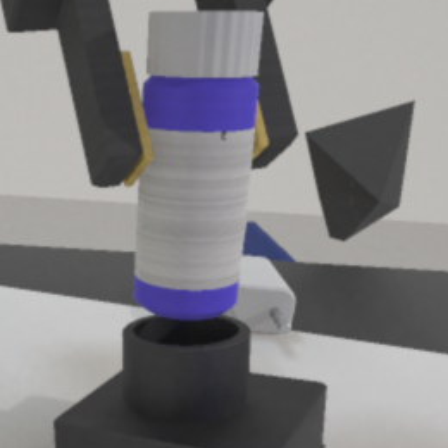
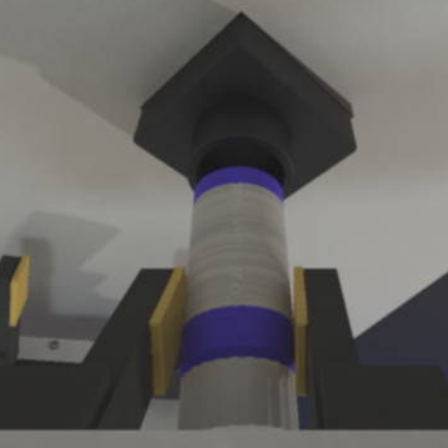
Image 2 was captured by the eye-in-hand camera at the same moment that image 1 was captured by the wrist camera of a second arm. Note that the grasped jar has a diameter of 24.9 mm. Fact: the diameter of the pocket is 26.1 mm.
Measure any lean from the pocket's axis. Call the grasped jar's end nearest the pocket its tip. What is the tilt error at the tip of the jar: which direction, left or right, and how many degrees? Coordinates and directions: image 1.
Left, 3.5°
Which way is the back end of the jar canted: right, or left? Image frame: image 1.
It's canted right.
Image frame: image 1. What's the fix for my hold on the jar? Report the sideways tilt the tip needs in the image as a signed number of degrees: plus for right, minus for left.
3.5°
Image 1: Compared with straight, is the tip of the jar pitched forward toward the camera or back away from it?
The tip is pitched back away from the camera.
